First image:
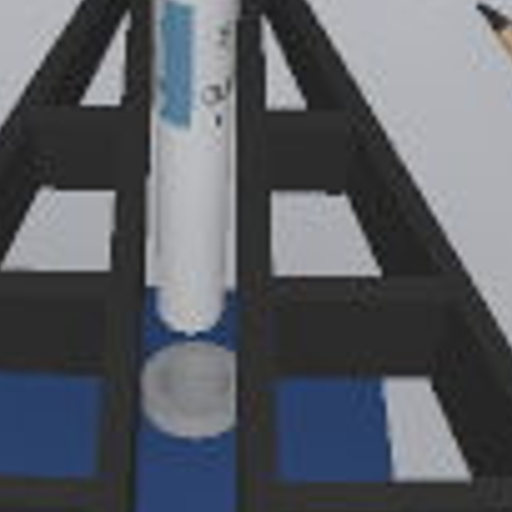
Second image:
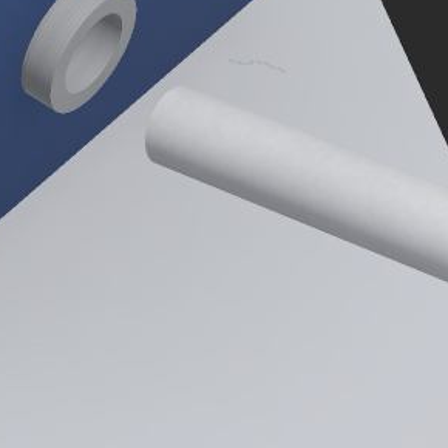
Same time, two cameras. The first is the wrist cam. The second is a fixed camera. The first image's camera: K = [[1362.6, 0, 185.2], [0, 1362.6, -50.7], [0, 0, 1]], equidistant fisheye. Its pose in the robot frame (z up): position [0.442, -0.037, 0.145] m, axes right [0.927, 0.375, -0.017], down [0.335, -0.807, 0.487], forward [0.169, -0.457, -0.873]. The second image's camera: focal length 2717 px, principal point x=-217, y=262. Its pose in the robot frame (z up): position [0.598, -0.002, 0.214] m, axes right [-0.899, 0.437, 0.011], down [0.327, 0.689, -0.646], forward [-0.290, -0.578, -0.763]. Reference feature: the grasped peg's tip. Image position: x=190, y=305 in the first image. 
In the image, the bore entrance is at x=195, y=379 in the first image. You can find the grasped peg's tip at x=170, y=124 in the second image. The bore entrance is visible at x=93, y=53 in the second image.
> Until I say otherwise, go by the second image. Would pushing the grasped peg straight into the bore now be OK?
Not yet. Tilt the grasped peg's rear end 9 deg toward the bottom of the picture and 11 deg further from the camera, pivoting on its tip. Move the grasped peg 2 mm toward the top of the picture and 3 mm nearer to the camera. Then push it straight in.
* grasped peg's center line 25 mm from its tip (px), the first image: x=192, y=183
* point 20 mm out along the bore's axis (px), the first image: x=196, y=261
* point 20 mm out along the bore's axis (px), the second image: x=263, y=157
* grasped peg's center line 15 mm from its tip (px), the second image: x=300, y=176
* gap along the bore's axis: 9 mm
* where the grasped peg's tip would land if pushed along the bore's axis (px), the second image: x=94, y=77
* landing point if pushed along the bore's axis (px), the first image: x=189, y=357
